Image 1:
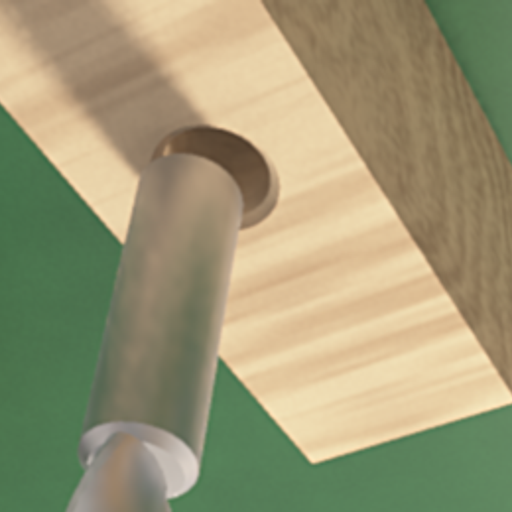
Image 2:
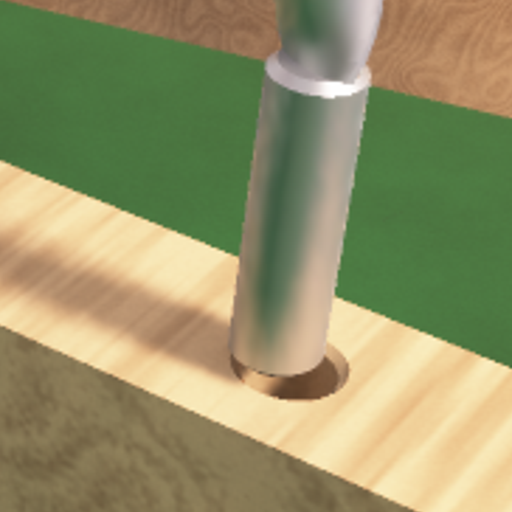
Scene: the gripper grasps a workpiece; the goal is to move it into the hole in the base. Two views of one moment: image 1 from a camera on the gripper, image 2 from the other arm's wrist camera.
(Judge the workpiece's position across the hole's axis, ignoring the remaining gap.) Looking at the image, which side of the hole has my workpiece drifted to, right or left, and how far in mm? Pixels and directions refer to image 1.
Left, 2 mm
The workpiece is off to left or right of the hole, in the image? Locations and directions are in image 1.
Left
